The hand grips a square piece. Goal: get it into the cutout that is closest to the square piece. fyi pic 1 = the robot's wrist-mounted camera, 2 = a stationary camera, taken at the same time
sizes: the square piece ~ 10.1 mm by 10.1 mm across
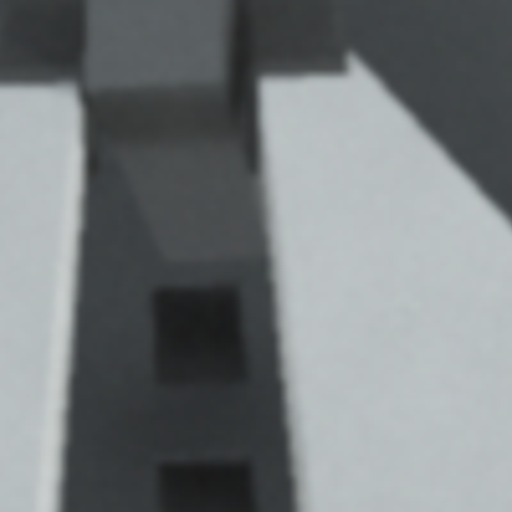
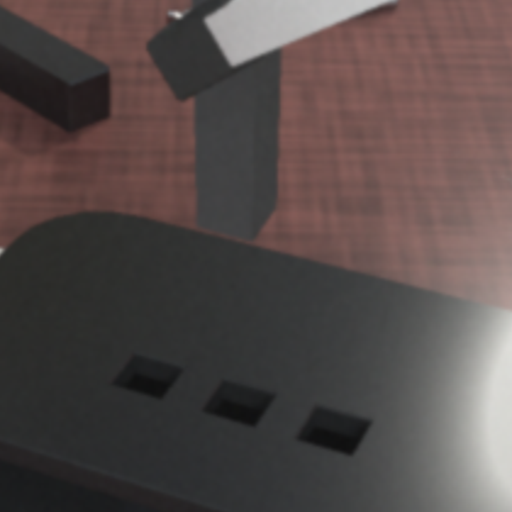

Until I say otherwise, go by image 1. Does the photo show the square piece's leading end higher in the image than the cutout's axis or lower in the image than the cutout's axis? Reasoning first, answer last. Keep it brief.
Lower end at (216, 206), cutout at (198, 332)
Gap along the axis ≈ 36.4 mm
Pushed straight in, it lands at (215, 306)
Its miss has a component of 25.5 px up in the image
Scale that way ≈ 9.05 px/mm
Offset = 25.5 / 9.05 = 2.8 mm
Answer: higher
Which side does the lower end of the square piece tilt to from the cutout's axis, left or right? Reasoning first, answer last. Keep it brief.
Lower end at (216, 206)
30 mm back along its center line: (178, 96)
If it were straight, that would be at (217, 90)
The difference has a component of 38.7 px left
At about 12.2 px/mm, that's 38.7 / 12.2 = 3.2 mm
Its top leans asin(3.2 / 30) = 6° that way, so its lower end points right
Answer: right
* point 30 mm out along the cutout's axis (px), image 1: (196, 255)
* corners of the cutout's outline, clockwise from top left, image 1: (151, 287), (240, 283), (247, 378), (154, 382)
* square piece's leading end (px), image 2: (237, 217)
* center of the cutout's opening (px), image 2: (238, 401)
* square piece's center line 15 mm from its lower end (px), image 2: (237, 139)
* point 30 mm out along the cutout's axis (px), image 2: (245, 260)
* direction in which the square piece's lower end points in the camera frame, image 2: [0.03, 0.64, 0.77]
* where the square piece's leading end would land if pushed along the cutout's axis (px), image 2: (229, 390)
